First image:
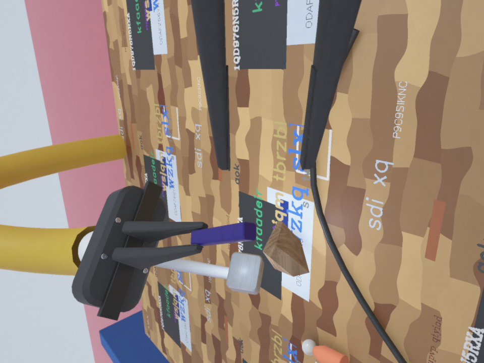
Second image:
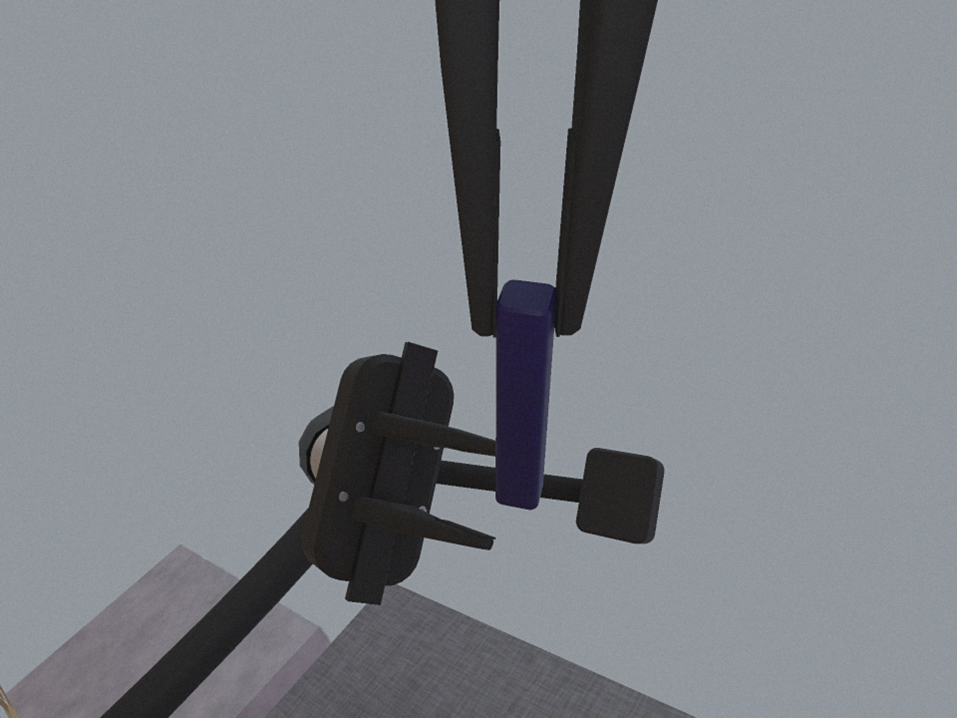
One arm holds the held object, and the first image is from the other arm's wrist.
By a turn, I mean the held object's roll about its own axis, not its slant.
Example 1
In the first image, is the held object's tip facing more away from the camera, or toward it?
toward

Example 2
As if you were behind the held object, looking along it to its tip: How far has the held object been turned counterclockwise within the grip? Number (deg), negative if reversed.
-15

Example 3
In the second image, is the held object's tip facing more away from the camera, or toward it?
away

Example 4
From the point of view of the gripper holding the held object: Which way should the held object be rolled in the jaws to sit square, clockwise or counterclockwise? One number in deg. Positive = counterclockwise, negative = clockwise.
15

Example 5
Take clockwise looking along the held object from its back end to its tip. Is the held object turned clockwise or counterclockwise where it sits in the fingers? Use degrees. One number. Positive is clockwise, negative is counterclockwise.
15

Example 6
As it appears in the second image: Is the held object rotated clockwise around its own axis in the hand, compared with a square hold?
yes
